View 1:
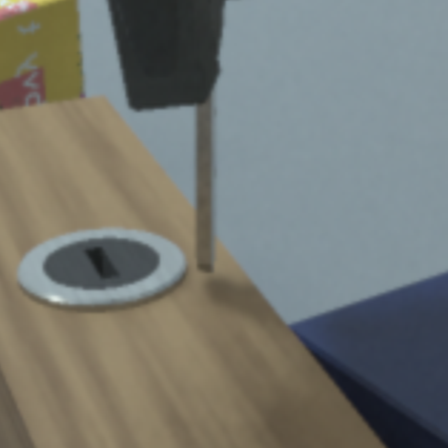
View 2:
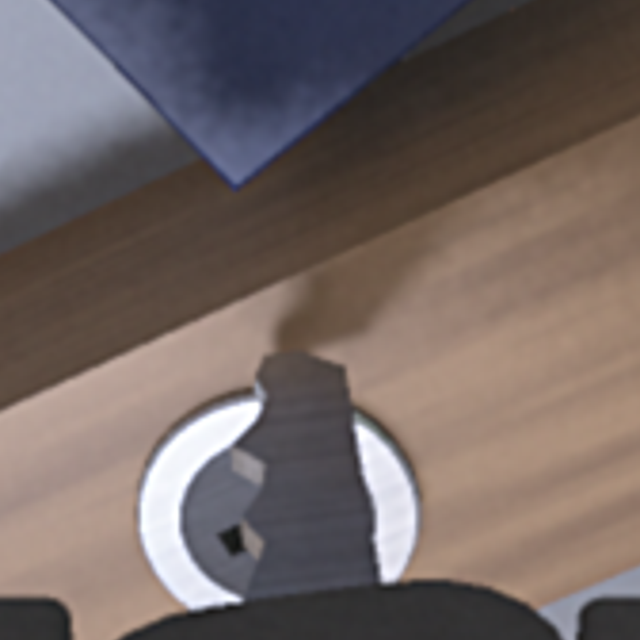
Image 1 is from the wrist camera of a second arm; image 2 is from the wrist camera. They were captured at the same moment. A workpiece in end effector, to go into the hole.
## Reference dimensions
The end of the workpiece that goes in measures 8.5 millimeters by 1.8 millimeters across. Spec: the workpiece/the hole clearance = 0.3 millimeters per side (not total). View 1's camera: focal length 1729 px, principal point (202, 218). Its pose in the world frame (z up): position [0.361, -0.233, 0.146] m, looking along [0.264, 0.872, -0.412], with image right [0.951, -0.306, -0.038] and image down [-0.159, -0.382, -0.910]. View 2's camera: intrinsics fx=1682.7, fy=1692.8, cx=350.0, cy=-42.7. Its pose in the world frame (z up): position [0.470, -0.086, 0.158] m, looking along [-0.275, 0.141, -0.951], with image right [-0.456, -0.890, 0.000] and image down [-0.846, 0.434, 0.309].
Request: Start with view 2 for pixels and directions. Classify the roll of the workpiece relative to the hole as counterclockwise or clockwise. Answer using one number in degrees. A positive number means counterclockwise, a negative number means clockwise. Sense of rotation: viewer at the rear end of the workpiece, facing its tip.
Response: -22.4
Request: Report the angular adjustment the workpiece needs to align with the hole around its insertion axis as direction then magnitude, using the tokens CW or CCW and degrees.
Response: CCW 22.4
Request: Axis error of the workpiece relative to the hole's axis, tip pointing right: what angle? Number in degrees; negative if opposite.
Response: -4.8
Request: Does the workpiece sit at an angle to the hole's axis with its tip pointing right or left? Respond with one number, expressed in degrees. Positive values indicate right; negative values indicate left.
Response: -4.8
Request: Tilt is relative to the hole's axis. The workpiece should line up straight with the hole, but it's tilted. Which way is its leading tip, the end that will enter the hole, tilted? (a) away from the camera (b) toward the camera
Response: a
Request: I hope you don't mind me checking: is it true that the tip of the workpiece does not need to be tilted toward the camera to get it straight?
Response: No
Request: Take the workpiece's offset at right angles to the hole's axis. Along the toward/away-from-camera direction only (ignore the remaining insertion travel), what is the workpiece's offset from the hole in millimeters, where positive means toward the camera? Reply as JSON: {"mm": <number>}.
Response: {"mm": 13.2}
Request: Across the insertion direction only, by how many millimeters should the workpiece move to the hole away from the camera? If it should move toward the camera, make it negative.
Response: +13.2 mm
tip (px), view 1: (206, 266)
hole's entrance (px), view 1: (101, 263)
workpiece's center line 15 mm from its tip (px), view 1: (206, 156)
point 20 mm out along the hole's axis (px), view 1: (91, 109)
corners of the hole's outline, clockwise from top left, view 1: (83, 249), (101, 246), (120, 276), (101, 279)
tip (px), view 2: (283, 364)
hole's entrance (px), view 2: (278, 521)
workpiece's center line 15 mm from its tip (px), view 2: (295, 483)
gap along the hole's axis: 0.3 mm
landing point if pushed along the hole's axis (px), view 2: (283, 361)
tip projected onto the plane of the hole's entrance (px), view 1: (206, 268)
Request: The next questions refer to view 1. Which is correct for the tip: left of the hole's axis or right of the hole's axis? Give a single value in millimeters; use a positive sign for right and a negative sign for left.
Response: 12.8
